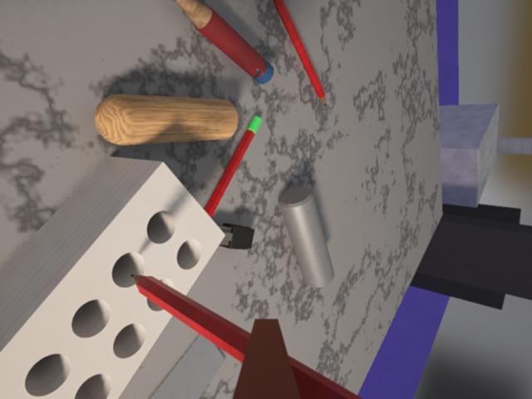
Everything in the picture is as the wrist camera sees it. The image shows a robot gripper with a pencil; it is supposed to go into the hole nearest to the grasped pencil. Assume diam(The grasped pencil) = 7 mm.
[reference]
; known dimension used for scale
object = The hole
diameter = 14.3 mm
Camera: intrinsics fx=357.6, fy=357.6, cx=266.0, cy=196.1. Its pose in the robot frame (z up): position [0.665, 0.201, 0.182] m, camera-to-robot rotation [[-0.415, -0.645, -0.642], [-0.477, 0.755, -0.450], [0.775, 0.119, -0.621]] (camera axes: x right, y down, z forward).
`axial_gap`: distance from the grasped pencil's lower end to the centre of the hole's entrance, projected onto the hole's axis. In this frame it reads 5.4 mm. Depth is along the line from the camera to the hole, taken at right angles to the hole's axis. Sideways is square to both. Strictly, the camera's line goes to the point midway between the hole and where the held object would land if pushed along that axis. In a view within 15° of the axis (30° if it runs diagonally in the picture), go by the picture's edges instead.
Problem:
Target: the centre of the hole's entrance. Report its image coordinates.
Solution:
x=129, y=269
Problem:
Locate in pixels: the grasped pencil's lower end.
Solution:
x=131, y=275
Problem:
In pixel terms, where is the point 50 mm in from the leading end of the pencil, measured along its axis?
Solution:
x=207, y=323
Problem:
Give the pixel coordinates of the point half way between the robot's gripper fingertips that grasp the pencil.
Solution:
x=266, y=355
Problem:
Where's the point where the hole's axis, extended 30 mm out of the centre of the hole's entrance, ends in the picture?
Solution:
x=175, y=291
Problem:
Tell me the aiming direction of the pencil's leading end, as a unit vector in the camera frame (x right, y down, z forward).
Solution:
[-0.70, -0.12, 0.70]
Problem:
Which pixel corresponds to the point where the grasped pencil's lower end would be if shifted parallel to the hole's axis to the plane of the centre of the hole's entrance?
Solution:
x=124, y=271
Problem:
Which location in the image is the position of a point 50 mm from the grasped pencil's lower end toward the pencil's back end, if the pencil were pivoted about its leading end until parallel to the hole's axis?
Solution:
x=222, y=318
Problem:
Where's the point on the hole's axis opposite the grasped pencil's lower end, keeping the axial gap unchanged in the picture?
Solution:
x=136, y=273
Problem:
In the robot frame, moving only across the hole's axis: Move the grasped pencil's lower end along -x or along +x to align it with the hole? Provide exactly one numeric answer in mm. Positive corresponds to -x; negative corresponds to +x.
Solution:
+1.3
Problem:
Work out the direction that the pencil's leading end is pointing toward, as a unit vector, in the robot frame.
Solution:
[-0.08, -0.07, -0.99]
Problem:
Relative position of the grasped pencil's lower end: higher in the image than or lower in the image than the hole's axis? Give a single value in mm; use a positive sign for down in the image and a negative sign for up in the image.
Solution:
+1.4
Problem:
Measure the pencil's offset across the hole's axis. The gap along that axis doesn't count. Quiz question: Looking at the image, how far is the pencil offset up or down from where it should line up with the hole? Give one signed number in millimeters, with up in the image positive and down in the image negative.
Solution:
-1.4 mm
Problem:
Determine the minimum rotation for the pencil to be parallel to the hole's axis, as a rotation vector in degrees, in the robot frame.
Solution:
[4, -5, 0]
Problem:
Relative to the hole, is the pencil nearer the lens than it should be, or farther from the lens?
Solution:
Nearer
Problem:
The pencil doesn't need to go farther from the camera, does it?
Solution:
Yes, it does.
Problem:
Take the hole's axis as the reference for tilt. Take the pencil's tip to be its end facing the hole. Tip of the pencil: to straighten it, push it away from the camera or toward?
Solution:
Toward
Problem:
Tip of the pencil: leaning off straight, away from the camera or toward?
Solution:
Away
